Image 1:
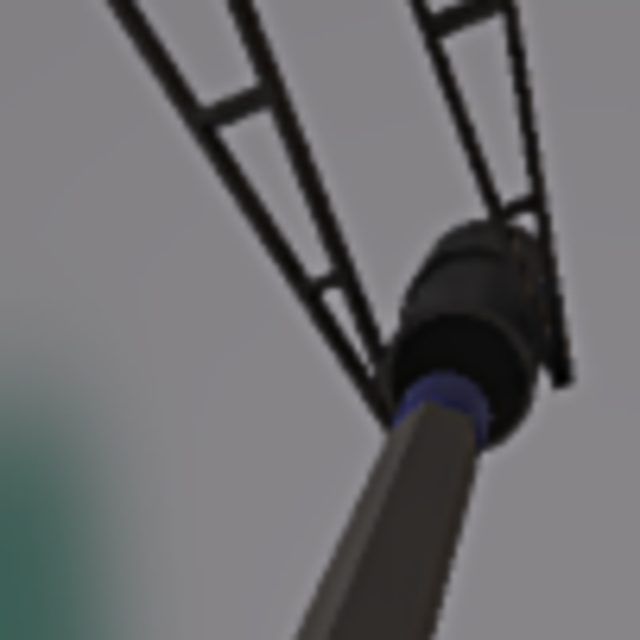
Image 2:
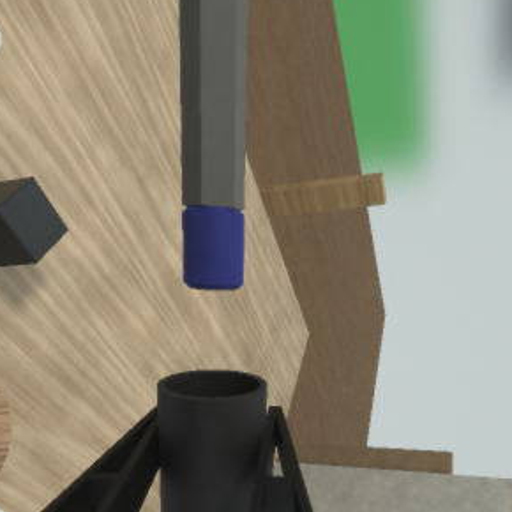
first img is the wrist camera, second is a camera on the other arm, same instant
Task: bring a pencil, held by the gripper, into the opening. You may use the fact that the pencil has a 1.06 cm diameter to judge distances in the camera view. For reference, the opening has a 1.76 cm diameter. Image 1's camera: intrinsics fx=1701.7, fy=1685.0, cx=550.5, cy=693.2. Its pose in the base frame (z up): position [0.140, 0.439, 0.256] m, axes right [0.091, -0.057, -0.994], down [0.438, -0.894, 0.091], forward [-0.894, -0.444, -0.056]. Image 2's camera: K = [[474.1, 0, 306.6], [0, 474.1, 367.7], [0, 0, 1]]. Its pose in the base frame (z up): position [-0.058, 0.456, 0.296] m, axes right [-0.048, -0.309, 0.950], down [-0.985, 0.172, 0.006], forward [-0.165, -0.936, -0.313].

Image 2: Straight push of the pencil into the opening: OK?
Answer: Yes. It's lined up and straight, so slide it straight in.
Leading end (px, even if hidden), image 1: [445, 414]
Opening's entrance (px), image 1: [457, 380]
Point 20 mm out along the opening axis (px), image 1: [444, 419]
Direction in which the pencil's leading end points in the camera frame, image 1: [0.03, -0.40, 0.92]
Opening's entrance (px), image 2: [213, 383]
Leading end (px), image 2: [213, 288]
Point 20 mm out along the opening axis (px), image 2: [213, 274]
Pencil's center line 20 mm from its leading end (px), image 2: [213, 167]
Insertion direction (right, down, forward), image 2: [-0.05, 0.97, 0.25]
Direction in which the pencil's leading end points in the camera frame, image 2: [-0.05, 0.97, 0.25]
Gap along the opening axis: 18 mm
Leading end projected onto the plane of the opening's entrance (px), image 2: [213, 383]
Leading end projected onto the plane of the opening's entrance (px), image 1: [457, 380]
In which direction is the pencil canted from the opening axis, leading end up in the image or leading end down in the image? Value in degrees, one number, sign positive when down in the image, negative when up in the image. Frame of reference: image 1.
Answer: 0
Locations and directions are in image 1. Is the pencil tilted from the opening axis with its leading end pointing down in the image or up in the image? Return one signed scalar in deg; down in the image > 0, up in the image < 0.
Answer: 0
